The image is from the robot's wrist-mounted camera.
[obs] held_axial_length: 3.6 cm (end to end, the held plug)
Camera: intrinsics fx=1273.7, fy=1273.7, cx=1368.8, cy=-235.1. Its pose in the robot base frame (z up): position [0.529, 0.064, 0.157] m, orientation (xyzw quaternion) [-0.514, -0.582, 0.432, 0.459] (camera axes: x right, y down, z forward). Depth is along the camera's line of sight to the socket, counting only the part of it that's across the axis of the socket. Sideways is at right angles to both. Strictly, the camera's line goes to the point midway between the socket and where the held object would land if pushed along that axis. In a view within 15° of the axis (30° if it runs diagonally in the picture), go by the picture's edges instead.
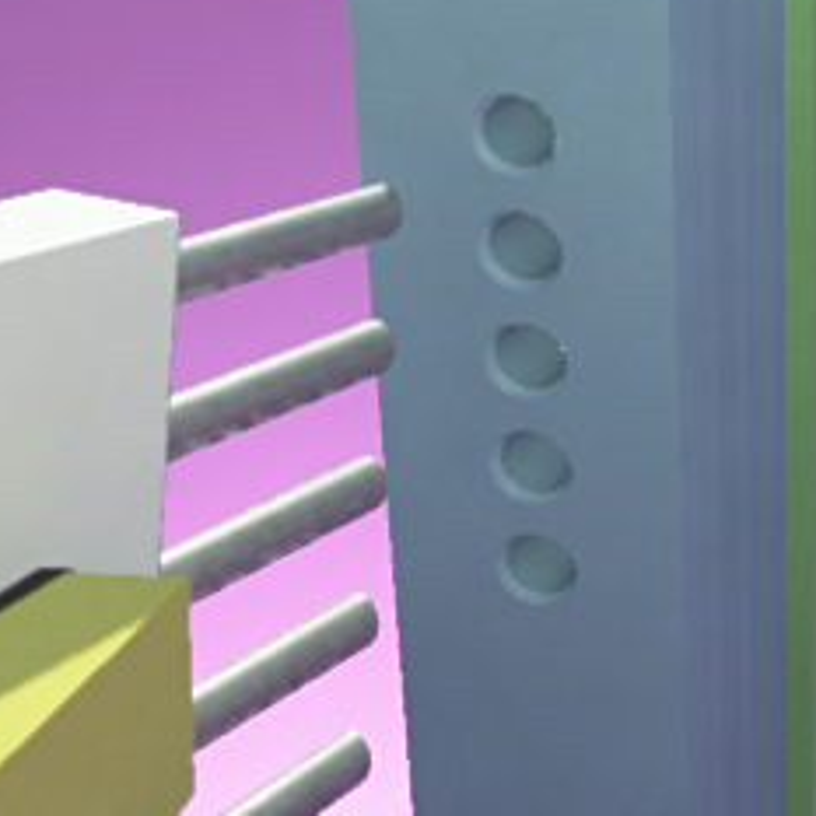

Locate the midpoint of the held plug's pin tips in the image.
[367, 483]
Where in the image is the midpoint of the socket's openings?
[525, 361]
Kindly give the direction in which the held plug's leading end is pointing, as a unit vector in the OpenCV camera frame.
[0.28, 0.03, 0.96]
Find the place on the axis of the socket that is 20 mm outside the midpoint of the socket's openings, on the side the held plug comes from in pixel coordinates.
[242, 628]
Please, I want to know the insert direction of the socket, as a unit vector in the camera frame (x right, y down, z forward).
[0.05, -0.20, 0.98]
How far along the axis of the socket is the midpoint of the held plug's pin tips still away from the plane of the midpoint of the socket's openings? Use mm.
8.3 mm
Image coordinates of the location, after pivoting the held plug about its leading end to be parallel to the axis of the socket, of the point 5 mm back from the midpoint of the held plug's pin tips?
[293, 551]
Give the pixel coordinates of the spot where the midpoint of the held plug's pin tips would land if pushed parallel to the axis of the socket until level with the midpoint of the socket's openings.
[471, 387]
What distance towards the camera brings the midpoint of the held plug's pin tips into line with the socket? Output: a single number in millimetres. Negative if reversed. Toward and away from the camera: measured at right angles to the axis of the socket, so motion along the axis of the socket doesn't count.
+4.3
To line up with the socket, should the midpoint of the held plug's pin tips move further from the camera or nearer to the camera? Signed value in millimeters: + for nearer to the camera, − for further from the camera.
+4.3
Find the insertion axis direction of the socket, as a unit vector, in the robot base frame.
[-1.00, 0.00, 0.00]
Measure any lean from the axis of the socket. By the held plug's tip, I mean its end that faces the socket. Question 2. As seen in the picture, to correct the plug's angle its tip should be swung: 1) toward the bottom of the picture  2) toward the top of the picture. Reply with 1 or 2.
2
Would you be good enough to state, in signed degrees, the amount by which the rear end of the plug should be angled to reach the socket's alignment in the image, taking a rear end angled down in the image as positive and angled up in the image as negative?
+19°
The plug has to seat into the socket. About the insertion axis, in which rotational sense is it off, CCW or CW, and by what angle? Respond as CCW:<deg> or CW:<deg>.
CCW:5
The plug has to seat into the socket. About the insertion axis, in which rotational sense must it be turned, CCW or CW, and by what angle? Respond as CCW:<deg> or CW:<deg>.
CW:5
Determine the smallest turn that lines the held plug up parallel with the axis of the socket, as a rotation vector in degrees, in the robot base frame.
[0, 12, 15]
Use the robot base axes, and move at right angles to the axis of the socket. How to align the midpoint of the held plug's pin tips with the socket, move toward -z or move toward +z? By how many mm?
+z, 2.4 mm
